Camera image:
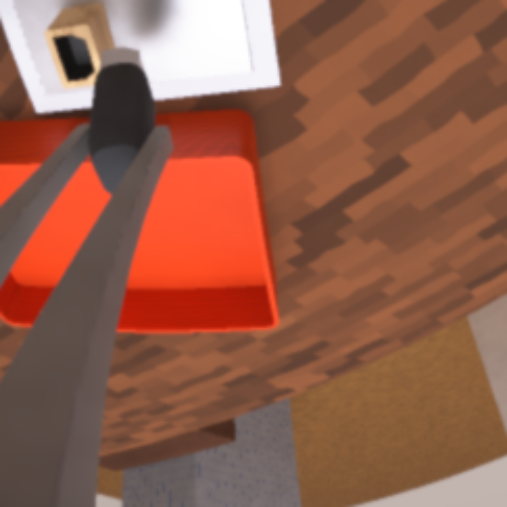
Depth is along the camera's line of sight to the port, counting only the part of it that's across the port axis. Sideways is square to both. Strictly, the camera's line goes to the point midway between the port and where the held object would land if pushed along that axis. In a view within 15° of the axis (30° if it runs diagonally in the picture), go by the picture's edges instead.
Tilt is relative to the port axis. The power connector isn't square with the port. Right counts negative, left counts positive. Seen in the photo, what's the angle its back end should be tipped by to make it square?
11°
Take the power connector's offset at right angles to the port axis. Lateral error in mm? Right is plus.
19.0 mm
